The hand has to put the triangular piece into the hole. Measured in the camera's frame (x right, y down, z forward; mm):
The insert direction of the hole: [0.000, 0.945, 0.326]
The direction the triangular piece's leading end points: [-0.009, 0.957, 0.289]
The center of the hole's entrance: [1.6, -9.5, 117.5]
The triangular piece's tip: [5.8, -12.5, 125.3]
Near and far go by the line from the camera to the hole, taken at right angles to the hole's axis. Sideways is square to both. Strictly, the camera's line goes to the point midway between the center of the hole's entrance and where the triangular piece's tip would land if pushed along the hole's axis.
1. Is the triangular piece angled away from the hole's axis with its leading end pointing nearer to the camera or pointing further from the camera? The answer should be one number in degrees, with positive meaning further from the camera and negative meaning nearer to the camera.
-2

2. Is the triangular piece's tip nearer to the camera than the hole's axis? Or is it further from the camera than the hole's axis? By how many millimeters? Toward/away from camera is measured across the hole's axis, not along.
Further, 8.5 mm

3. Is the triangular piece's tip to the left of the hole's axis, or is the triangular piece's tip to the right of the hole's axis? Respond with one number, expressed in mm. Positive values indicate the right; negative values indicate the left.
4.0

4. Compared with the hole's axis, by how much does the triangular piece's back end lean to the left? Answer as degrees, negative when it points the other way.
0
